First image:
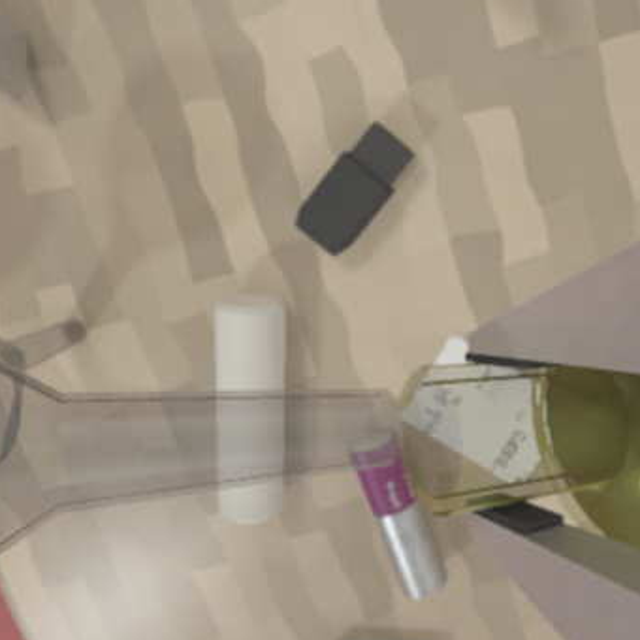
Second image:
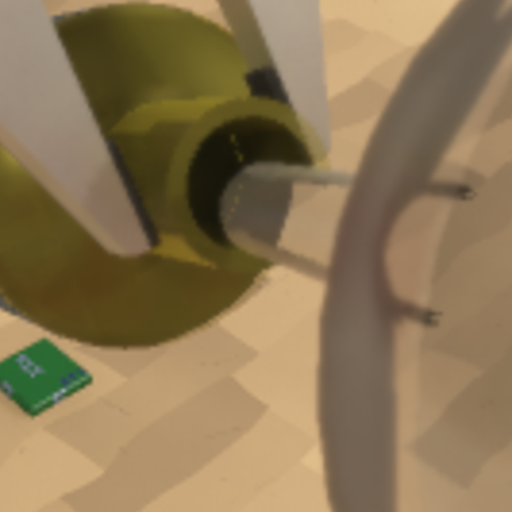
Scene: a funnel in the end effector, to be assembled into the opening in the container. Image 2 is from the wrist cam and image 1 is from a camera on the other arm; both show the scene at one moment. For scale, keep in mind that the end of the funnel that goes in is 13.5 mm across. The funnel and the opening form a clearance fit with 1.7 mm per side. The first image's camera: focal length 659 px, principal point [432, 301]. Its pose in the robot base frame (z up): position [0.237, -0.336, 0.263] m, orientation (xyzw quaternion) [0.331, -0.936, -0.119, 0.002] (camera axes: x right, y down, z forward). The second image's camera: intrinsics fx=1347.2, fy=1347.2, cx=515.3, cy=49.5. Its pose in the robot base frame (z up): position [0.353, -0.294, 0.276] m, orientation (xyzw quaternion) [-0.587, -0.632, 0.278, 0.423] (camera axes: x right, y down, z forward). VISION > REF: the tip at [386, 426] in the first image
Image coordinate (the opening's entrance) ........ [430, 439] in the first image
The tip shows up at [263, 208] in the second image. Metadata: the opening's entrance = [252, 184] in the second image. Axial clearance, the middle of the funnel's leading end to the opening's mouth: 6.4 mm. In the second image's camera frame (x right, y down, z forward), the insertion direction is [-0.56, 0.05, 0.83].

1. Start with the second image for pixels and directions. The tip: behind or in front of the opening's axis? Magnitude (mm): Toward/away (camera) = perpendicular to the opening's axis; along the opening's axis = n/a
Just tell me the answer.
In front, 1.0 mm

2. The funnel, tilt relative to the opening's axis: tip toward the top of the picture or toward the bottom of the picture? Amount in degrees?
Up, 3°

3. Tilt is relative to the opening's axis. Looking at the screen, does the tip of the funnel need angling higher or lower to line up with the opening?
Lower

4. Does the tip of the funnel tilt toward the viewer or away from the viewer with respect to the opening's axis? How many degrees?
Toward, 1°

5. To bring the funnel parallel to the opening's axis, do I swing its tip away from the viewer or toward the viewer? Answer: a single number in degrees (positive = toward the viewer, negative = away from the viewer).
-1

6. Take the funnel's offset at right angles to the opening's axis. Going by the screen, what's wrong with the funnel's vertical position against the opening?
It's low

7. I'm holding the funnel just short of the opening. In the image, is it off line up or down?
down
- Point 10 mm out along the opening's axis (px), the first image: [368, 447]
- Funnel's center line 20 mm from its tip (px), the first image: [244, 437]
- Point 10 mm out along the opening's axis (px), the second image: [286, 187]
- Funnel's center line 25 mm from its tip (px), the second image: [362, 233]
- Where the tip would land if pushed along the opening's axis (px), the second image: [242, 205]
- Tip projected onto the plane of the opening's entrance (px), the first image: [424, 422]

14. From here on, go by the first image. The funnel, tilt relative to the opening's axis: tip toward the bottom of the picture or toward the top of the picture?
Down

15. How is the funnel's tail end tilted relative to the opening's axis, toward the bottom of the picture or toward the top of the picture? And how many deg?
Up, 2°
